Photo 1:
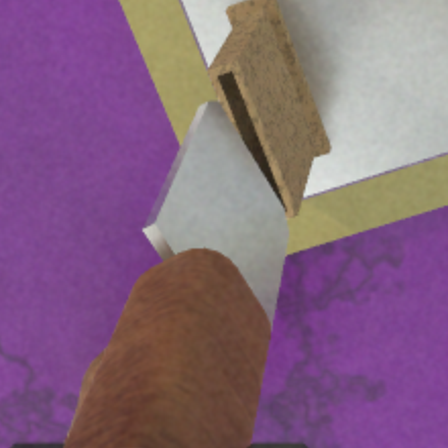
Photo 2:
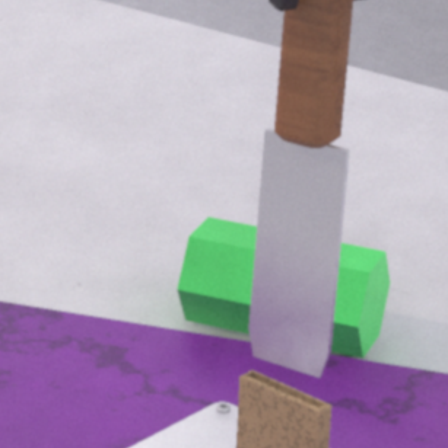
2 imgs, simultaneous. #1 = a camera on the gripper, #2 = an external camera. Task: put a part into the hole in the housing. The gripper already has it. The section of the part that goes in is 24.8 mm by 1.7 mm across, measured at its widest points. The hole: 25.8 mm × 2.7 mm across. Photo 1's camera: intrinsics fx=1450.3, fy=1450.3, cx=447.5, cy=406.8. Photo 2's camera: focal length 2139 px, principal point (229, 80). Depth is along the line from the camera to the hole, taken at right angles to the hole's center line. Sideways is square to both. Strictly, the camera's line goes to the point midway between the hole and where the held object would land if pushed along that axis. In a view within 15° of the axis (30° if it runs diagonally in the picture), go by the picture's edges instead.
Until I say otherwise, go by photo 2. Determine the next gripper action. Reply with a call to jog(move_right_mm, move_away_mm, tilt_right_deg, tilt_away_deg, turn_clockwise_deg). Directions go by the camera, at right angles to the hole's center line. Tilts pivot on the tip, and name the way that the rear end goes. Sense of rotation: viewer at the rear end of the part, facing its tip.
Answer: jog(-0.1, -0.3, -1, -2, 10)
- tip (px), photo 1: (249, 156)
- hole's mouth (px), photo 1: (253, 145)
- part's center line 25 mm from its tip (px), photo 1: (235, 204)
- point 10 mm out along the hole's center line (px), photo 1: (245, 163)
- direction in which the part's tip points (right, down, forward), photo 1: [-0.04, -0.44, 0.90]
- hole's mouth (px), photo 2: (285, 389)
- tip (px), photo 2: (287, 366)
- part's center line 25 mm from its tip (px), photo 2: (294, 283)
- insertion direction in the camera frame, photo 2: [-0.05, 0.94, 0.35]
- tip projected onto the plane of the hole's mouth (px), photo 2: (285, 389)
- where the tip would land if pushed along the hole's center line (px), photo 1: (254, 144)
